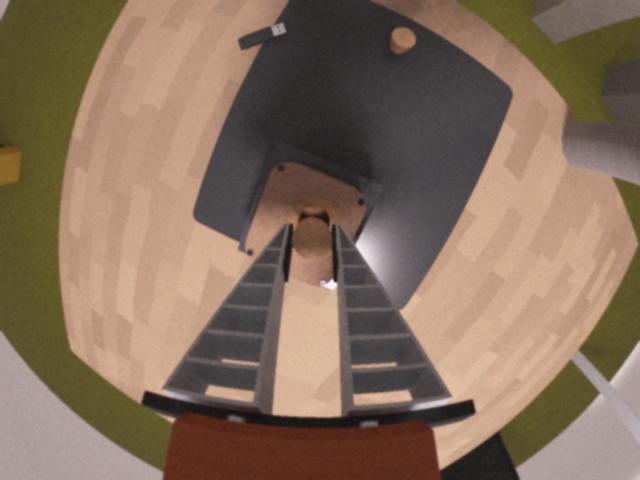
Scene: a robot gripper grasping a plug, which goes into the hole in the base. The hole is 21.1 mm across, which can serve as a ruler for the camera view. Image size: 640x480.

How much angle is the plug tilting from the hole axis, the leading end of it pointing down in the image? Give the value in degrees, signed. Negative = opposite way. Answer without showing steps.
2

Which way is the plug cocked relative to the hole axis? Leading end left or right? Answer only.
Left

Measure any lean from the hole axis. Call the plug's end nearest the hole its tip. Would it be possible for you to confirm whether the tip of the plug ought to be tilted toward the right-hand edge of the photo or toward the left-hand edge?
It ought to be tilted toward the right-hand edge.

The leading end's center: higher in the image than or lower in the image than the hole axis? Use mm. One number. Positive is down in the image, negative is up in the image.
2.6

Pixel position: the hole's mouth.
[313, 222]

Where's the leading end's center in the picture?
[311, 230]

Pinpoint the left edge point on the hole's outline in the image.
[297, 222]

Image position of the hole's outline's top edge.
[313, 206]

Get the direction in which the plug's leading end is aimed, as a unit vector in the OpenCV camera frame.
[-0.04, -0.28, 0.96]

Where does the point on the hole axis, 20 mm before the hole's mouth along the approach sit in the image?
[311, 230]

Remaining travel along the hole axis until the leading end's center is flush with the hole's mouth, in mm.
Hard to tell from nearly end-on: probably 2 to 20 mm. A side view would help.

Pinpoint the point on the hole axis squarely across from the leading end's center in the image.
[313, 226]

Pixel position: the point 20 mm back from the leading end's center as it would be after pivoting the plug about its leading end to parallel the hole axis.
[309, 240]

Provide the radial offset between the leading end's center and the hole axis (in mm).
2.7 mm
